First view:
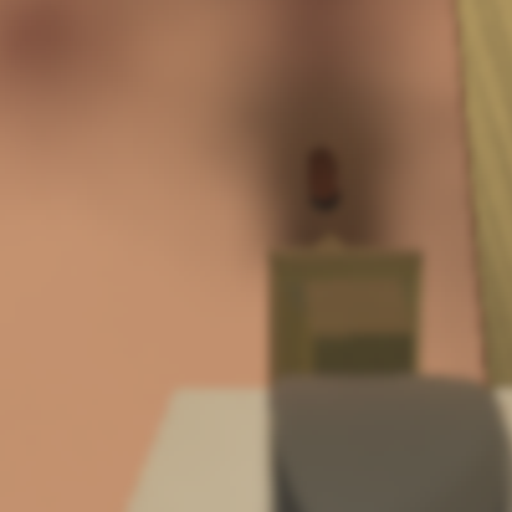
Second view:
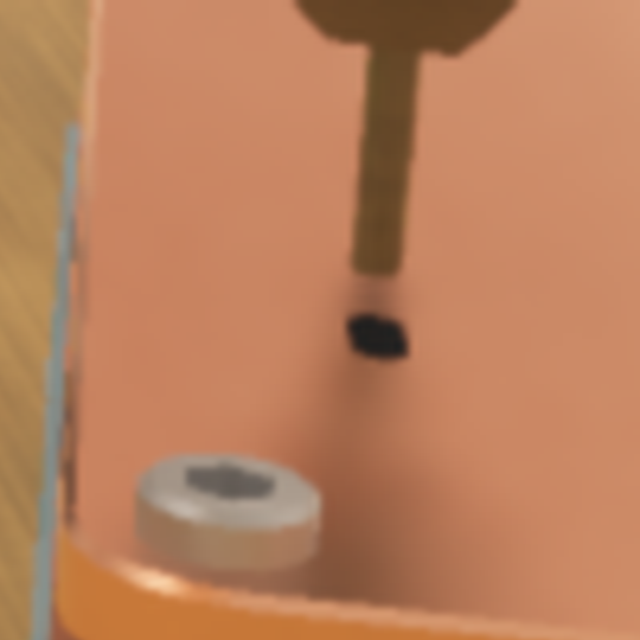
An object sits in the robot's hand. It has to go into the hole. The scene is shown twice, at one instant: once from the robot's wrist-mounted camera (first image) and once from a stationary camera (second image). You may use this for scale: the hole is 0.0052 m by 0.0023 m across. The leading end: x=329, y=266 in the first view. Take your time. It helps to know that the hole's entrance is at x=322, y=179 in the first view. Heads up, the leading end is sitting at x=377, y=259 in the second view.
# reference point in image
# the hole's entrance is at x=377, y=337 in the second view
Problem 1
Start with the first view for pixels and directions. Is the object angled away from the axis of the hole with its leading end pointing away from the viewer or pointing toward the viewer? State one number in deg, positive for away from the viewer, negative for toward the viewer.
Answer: 0
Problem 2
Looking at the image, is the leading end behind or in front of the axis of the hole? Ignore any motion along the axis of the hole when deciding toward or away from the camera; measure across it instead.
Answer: behind
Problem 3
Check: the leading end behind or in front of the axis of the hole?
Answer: behind
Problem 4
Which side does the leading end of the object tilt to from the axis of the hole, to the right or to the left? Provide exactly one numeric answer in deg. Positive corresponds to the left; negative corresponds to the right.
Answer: 1
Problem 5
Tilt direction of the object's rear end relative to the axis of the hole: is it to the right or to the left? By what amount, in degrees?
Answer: right, 1°
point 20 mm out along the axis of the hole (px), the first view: x=333, y=260
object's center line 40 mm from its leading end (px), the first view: x=375, y=492
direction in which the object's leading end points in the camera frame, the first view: [-0.03, -0.15, 0.99]
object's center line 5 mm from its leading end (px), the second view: x=388, y=132
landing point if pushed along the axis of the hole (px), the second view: x=375, y=281
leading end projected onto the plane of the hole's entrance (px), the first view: x=329, y=263
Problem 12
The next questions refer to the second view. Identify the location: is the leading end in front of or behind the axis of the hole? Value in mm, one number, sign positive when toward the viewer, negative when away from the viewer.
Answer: -6.7
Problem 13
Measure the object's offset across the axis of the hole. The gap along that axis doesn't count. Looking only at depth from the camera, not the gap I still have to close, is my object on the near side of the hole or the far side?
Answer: It's on the far side.
